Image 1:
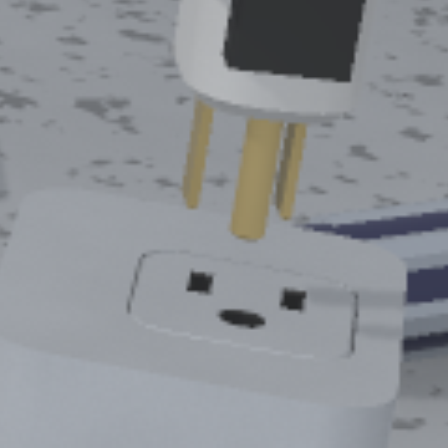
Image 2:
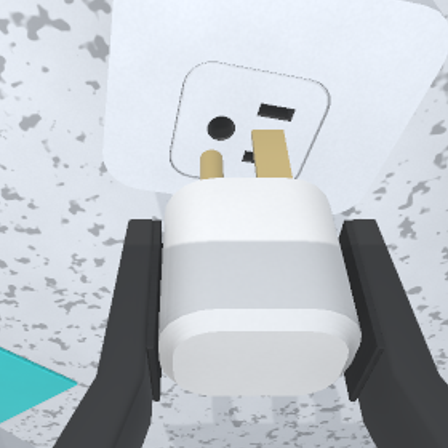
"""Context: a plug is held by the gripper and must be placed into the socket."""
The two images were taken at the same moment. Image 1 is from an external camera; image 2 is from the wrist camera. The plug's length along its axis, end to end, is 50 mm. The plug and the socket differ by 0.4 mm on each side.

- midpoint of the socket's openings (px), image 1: [244, 303]
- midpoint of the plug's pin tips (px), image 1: [240, 220]
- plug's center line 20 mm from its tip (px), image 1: [264, 80]
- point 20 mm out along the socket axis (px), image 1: [267, 166]
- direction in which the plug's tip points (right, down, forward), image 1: [-0.10, 0.96, 0.28]
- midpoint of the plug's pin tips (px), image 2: [239, 157]
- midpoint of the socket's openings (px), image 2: [246, 132]
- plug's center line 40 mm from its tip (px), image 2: [253, 312]
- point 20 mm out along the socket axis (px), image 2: [252, 190]
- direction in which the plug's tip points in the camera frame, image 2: [0.00, -0.78, 0.63]
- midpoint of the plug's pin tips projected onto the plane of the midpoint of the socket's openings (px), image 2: [235, 122]
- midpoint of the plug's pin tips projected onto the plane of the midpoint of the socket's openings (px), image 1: [225, 308]

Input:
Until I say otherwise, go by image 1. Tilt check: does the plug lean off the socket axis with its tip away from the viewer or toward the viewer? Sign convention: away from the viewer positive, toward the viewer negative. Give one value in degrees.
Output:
0

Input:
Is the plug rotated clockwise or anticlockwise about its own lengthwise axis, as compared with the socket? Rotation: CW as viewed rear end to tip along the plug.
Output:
anticlockwise

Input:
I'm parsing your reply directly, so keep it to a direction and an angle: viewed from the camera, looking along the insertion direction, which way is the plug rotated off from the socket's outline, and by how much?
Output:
counterclockwise 11°

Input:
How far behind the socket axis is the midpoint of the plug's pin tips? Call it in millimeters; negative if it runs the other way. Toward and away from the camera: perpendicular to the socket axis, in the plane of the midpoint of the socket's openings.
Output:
-3.0

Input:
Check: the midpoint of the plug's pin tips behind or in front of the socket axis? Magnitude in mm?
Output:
in front, 3.0 mm
